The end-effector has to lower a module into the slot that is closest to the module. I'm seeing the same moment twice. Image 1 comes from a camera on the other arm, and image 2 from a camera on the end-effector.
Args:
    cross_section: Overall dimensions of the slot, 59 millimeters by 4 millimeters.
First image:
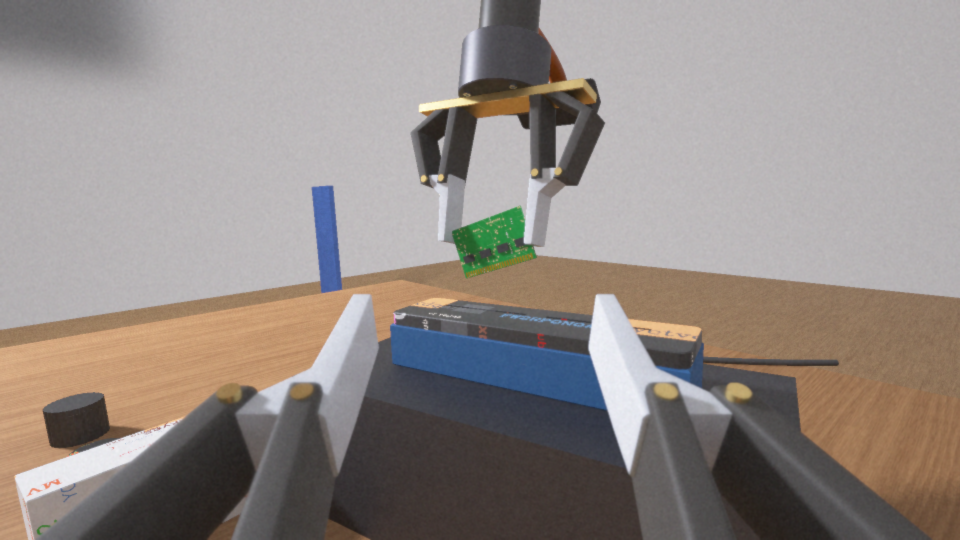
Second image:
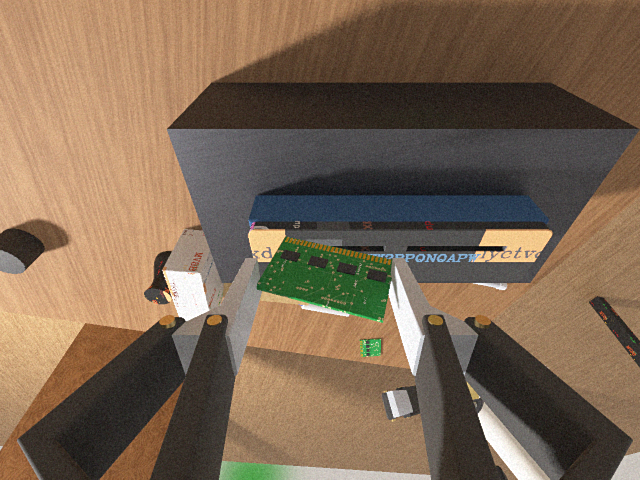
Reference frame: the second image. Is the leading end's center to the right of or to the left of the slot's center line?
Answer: Right

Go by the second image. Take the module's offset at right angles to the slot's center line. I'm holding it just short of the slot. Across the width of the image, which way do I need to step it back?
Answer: To the left.

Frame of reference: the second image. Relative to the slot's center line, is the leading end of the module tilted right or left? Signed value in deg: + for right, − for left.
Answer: 17

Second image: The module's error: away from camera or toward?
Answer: Toward the camera.

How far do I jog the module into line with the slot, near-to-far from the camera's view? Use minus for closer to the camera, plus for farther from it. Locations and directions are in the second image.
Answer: +22 mm

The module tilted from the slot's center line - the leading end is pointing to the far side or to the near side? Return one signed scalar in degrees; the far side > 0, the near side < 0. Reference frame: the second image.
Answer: -1
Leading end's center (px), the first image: (499, 268)
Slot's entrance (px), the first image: (483, 309)
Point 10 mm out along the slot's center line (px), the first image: (483, 293)
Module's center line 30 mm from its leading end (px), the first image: (486, 225)
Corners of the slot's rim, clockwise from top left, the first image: (444, 305), (447, 304), (526, 313), (523, 314)
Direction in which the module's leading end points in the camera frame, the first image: [0.30, 0.95, 0.03]
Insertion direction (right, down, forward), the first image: [0.03, 0.98, 0.17]
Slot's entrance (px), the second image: (335, 249)
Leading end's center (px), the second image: (338, 248)
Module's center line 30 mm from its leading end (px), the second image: (319, 295)
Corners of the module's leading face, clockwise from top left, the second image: (286, 236), (393, 259), (393, 261), (287, 238)
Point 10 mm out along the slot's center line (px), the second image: (336, 261)
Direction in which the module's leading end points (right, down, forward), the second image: [0.30, -0.67, 0.68]
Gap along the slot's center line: 22 mm
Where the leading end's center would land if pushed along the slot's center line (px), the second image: (336, 220)
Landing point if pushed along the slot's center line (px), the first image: (500, 301)
